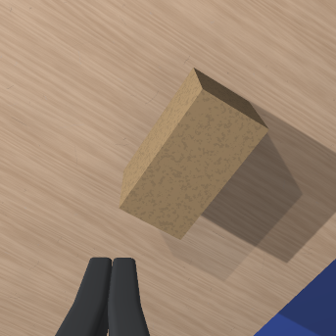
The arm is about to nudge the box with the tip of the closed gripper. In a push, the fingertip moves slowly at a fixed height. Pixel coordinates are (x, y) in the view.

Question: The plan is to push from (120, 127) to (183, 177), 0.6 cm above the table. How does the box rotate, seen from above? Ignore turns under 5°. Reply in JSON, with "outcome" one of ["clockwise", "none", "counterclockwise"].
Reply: {"outcome": "counterclockwise"}
